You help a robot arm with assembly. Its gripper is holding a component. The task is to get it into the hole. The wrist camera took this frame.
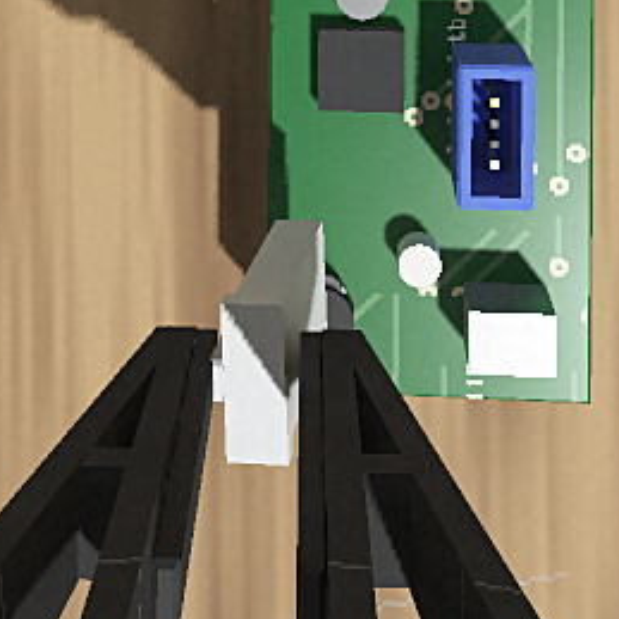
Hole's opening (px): [496, 138]
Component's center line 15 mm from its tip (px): [272, 342]
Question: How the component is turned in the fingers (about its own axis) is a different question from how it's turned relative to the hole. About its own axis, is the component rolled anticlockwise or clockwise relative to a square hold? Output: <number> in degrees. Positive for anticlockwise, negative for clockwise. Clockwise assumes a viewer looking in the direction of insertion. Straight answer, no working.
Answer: 3.1
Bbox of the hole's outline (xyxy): [470, 78, 522, 198]
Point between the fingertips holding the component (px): [258, 352]
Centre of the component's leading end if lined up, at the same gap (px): [496, 139]
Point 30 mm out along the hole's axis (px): [536, 250]
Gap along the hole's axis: 0 mm
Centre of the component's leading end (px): [302, 276]
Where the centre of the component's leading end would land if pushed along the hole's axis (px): [302, 275]
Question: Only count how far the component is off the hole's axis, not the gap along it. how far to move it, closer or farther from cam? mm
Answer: closer, 12 mm
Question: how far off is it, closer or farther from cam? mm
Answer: farther, 12 mm
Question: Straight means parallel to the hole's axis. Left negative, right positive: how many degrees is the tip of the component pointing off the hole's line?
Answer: 6.9°
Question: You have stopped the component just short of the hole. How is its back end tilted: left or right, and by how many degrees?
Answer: Left, 6.9°
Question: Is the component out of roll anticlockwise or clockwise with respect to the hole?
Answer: Anticlockwise
